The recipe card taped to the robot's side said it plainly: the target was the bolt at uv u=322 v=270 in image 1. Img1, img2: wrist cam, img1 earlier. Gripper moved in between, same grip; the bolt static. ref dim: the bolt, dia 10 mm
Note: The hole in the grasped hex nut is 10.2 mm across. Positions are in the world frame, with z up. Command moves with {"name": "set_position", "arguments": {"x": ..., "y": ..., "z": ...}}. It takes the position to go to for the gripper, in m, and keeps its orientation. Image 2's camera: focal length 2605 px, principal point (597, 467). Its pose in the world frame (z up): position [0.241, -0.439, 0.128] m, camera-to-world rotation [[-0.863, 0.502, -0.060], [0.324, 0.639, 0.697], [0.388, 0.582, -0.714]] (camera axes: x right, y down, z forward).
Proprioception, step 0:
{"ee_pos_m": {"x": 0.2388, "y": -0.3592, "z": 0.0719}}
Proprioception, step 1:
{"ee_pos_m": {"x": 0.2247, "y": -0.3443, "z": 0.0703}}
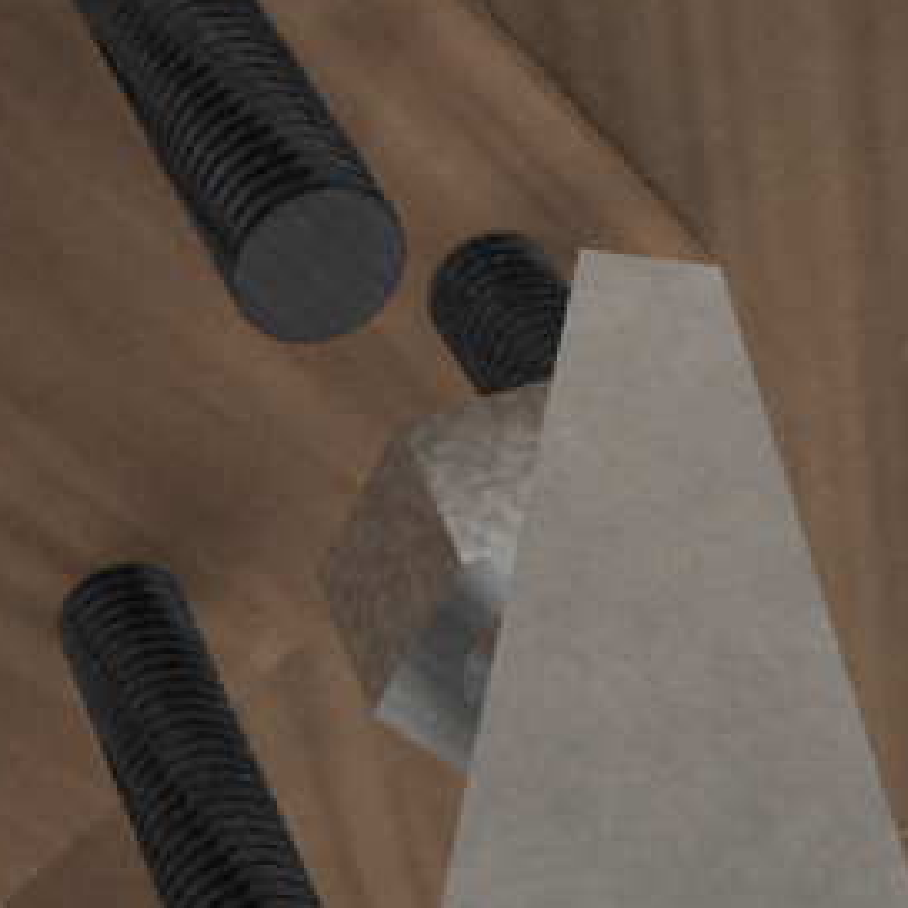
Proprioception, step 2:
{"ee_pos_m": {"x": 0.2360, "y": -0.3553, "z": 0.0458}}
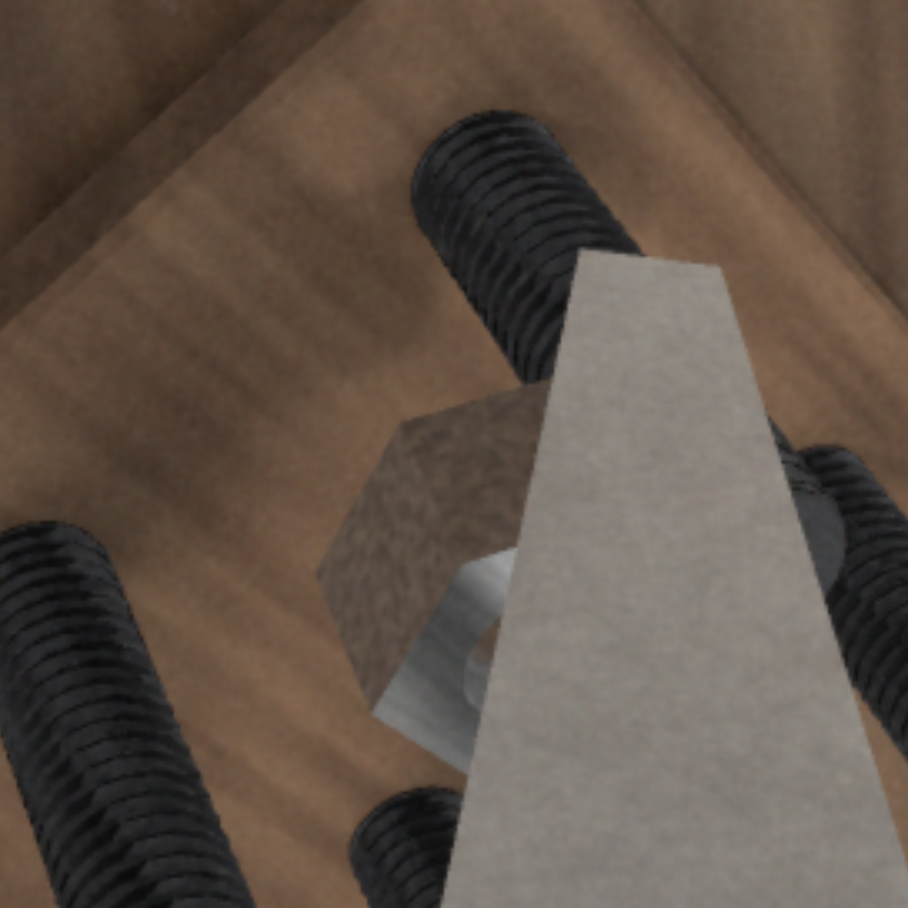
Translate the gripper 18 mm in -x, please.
{"name": "set_position", "arguments": {"x": 0.2180, "y": -0.3553, "z": 0.0458}}
